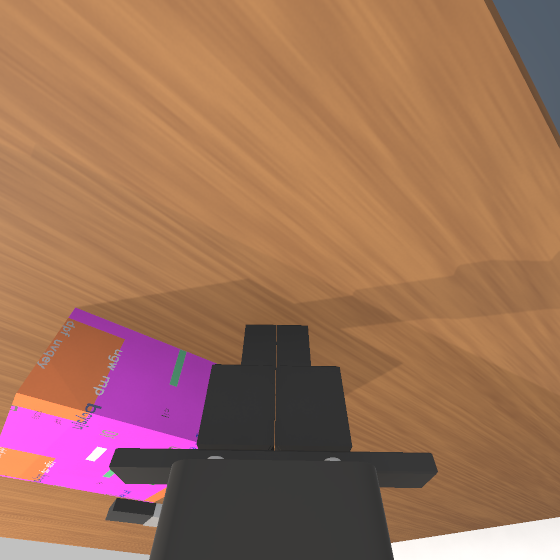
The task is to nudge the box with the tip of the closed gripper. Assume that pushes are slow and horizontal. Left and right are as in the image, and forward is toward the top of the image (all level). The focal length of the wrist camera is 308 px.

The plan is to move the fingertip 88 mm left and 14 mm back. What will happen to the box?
It slides, and turns counterclockwise by about 25° (seen from above).

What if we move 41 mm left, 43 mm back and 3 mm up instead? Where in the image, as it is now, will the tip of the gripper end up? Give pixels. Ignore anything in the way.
(202, 388)
